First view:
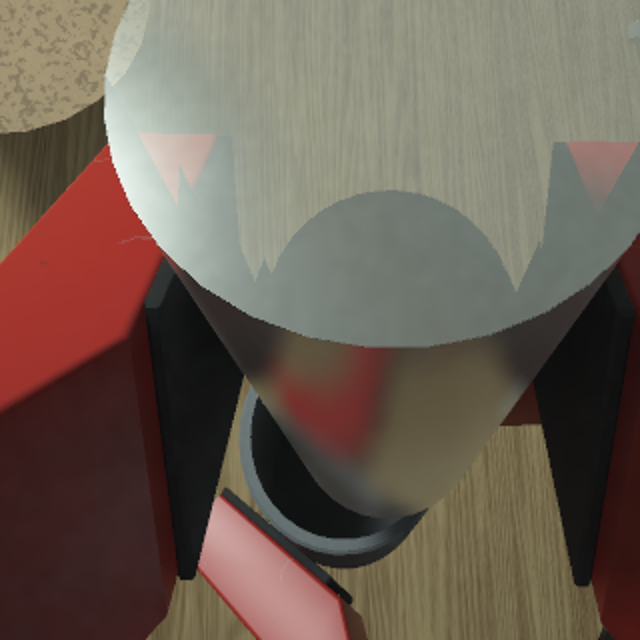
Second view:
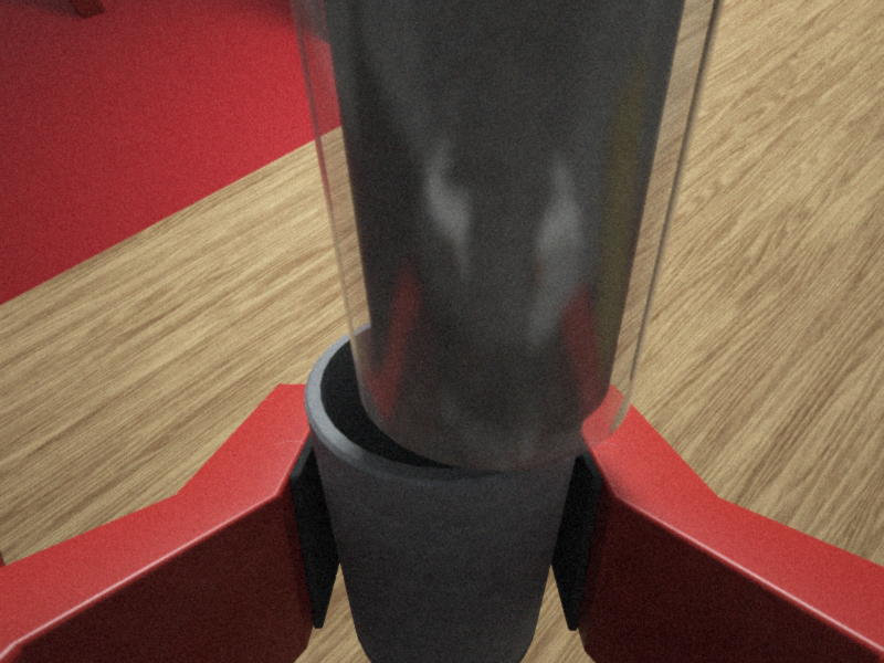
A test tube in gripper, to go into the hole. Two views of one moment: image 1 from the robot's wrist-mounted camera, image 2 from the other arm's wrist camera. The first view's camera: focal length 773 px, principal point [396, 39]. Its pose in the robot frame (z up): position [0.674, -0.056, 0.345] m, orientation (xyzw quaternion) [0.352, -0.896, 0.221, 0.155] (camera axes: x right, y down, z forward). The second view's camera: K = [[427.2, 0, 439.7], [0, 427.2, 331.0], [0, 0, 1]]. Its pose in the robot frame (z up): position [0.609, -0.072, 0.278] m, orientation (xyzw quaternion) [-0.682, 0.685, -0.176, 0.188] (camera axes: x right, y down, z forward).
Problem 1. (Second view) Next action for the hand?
Swing the test tube's back end 2° right, pivoting on its leading end. Shift the test tube 5 mm left and 3 mm away from the camera. Then push it straight in.
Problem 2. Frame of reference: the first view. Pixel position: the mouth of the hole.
[346, 426]
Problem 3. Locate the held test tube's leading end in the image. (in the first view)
[387, 411]
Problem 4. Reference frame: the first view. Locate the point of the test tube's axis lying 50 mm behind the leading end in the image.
[389, 303]
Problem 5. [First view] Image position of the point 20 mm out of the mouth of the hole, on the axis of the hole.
[346, 393]
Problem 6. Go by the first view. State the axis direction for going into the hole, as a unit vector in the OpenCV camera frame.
[-0.05, 0.59, 0.80]
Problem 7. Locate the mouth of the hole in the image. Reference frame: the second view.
[445, 371]
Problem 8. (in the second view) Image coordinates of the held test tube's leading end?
[490, 376]
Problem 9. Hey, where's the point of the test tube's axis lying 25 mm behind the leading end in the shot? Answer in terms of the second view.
[496, 78]
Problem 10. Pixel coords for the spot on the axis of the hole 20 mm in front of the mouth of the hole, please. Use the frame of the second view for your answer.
[445, 178]
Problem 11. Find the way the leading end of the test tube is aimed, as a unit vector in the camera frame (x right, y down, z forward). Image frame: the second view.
[0.04, 0.86, 0.51]
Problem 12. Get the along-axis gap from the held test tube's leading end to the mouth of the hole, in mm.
2 mm
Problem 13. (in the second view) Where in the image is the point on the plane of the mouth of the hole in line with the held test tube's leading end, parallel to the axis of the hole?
[489, 393]
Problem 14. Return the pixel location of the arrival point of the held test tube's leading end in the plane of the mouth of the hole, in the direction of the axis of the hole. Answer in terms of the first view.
[387, 414]
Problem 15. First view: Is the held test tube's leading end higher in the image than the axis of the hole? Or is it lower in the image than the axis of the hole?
Higher
